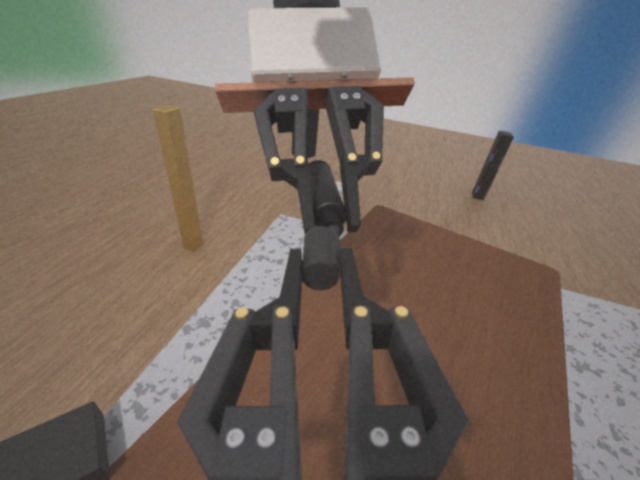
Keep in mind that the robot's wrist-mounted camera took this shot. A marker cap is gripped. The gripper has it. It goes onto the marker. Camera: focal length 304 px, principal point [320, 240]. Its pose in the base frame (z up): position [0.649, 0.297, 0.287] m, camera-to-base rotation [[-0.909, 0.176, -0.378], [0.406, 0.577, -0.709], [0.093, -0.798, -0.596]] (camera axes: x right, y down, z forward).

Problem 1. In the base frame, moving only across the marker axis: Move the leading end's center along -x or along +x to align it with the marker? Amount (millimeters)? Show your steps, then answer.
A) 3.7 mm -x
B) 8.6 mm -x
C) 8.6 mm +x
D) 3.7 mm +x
Move right ≈ 8.3 mm, along [-0.92, 0.28, 0.29]
Move to the far side ≈ 3.6 mm, along [-0.28, 0.09, -0.96]
x: 8.3 × -0.92 + 3.6 × -0.28 = -8.6 mm
Answer: B
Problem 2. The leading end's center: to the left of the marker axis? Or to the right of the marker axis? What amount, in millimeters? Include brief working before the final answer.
Leading end at [320, 239], marker at [335, 238]
Gap along the axis ≈ 2.2 mm
Pushed straight on, it lands at [319, 237]
Its miss has a component of 14.8 px left
Scale that way ≈ 1.77 px/mm
Offset = 14.8 / 1.77 = 8.4 mm
Answer: 8.4 mm left
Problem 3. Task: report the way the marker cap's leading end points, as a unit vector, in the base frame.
[-0.41, -0.91, 0.00]
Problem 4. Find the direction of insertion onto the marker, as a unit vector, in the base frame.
[-0.29, -0.96, 0.00]
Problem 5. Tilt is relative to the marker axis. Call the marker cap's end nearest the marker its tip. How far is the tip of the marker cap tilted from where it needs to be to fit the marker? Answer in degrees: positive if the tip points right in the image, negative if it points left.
+7°
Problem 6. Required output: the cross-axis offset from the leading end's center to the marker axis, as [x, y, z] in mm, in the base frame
[-8.6, 2.7, -1.0]
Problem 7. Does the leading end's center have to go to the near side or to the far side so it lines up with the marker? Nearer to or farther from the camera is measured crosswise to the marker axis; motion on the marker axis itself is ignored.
far side
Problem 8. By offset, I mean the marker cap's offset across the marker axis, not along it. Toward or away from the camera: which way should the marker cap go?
Away from the camera
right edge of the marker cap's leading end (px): [336, 236]
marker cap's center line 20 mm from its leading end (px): [320, 263]
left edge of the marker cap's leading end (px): [304, 242]
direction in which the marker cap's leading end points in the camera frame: [0.00, -0.60, 0.80]
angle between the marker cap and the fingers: 0°
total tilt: 7°
